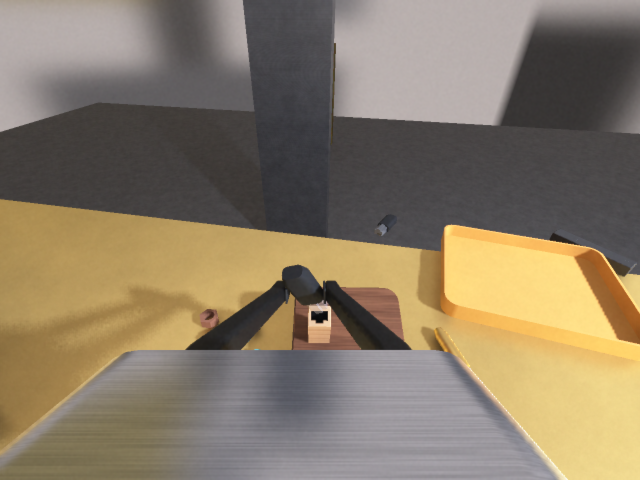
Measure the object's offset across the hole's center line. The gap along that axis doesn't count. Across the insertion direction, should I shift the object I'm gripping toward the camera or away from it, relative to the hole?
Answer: I should shift it toward the camera.
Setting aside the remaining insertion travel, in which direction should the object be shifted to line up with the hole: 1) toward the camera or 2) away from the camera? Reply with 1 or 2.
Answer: 1
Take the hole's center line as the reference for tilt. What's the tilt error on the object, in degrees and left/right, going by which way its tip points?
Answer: 19° right
